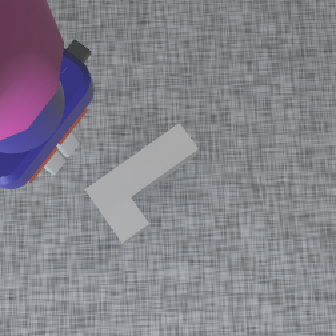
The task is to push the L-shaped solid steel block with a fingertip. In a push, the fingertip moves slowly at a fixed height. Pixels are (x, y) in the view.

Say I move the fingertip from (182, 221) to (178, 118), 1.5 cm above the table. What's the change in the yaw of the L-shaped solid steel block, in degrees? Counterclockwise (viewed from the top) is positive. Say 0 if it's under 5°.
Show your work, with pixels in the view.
In the view, it goes mostly up.
The center of mass is at (139, 182).
The push's line passes right of the center of mass.
Pushing up, right of the center of mass, turns it counterclockwise.
Answer: 32
